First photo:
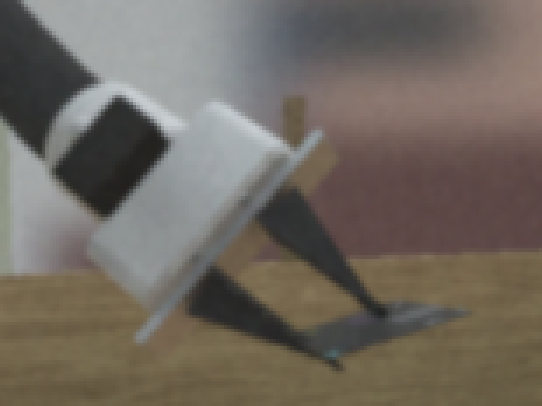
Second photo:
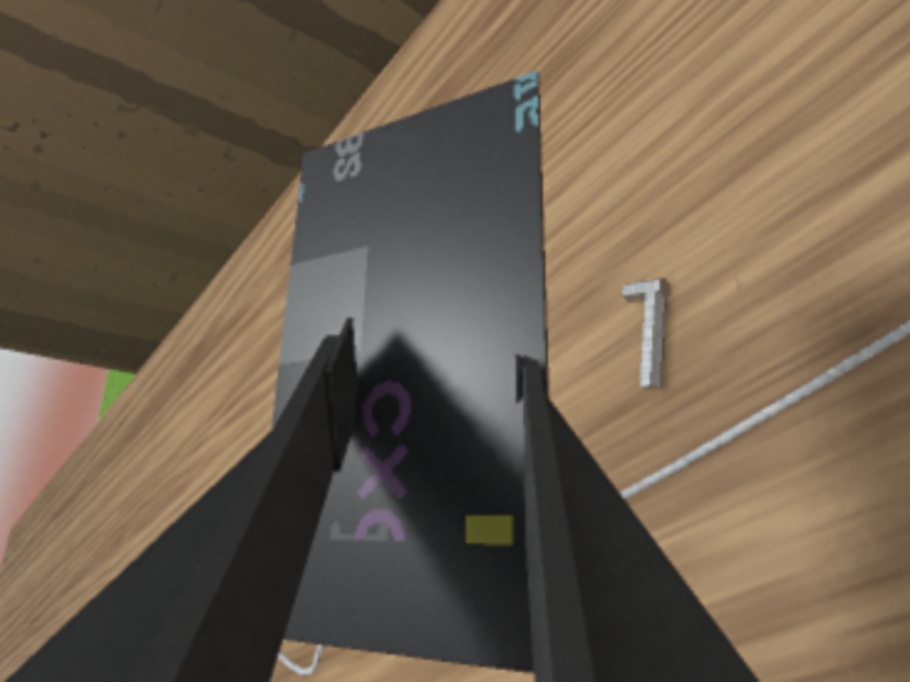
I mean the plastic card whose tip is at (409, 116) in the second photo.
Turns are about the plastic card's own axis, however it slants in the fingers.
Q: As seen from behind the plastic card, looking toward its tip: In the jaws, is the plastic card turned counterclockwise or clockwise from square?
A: counterclockwise

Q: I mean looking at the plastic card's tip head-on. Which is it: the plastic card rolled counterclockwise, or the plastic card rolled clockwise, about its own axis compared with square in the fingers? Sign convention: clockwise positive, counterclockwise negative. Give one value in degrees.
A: 32

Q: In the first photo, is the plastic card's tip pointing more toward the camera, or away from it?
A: toward
